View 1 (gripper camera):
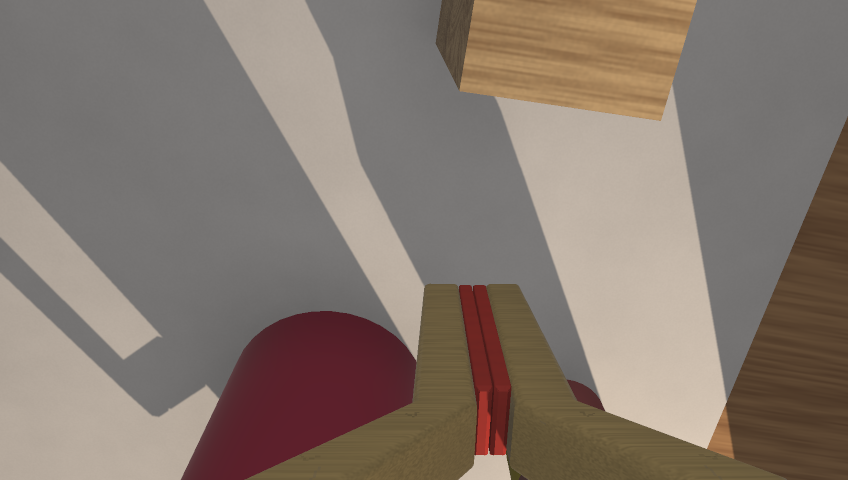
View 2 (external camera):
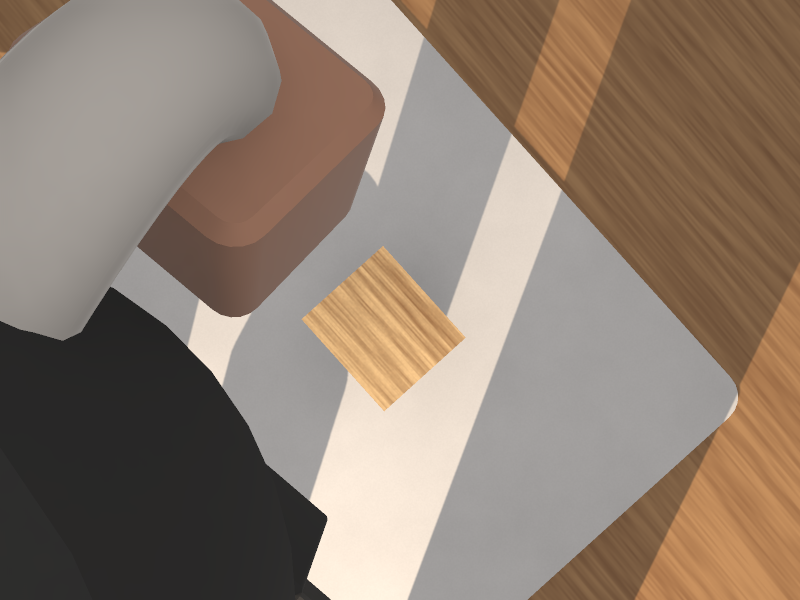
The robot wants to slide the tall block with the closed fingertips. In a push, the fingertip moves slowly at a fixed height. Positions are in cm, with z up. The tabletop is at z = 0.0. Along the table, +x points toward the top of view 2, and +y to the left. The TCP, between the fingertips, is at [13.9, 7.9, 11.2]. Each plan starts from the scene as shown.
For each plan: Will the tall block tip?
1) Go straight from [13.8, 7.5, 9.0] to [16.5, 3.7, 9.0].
Yes
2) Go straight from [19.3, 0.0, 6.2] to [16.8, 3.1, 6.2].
Yes
